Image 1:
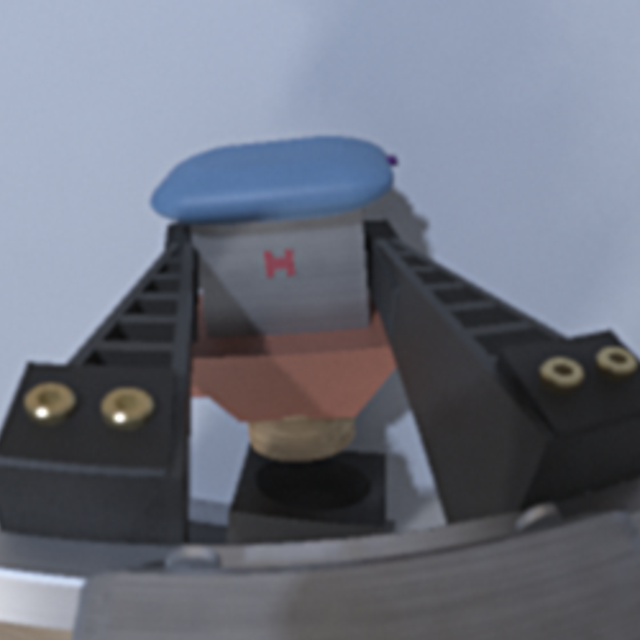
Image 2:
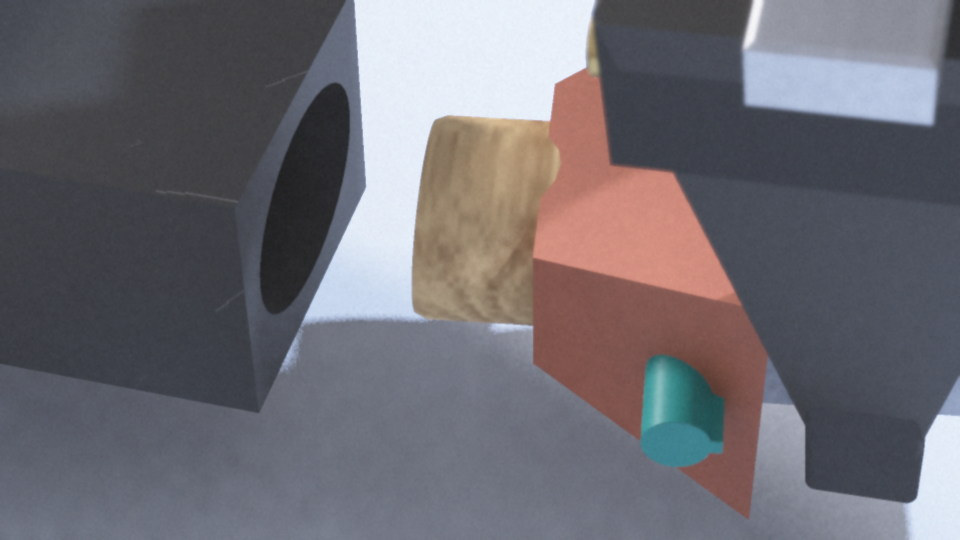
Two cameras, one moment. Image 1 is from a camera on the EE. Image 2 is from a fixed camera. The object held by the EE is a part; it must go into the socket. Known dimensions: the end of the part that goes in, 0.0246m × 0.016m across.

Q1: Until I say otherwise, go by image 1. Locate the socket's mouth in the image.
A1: (312, 482)
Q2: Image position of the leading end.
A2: (302, 439)
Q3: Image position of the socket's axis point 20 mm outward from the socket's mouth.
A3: (321, 420)
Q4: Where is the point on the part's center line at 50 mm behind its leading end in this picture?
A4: (281, 249)
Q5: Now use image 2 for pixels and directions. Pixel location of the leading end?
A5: (426, 214)
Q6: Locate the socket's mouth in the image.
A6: (307, 196)
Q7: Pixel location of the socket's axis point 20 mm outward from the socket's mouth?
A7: (501, 229)
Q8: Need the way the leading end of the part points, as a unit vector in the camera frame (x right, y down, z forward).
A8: [-0.99, -0.06, 0.09]
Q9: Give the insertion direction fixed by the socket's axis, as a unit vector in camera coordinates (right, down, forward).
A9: [-0.97, -0.17, 0.20]
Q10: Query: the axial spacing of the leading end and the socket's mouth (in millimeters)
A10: 11 mm
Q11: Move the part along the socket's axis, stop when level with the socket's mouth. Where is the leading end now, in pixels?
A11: (321, 196)
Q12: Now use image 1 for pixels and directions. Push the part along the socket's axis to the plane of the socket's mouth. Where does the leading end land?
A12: (298, 472)
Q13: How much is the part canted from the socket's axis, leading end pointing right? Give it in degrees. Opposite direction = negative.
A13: 9
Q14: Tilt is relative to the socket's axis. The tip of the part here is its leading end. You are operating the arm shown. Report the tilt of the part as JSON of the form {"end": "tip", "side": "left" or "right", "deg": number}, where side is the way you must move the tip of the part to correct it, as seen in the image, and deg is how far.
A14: {"end": "tip", "side": "left", "deg": 9}
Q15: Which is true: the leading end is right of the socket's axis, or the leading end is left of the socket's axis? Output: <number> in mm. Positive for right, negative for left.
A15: -4
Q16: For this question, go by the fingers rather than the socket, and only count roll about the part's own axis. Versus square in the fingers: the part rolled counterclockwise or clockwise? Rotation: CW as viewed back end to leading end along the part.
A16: clockwise
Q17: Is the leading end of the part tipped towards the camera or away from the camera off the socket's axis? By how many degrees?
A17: 0 degrees
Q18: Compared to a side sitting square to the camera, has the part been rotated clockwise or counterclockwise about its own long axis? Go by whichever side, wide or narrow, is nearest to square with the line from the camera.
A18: clockwise
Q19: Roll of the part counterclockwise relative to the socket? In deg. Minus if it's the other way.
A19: 3
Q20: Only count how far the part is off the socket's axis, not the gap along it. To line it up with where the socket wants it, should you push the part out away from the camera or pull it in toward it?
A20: Pull in
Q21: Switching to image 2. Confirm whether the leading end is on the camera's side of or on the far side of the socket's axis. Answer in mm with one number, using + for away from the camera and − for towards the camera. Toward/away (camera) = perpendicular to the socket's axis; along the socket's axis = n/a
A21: 5
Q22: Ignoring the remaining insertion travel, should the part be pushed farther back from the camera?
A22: No.
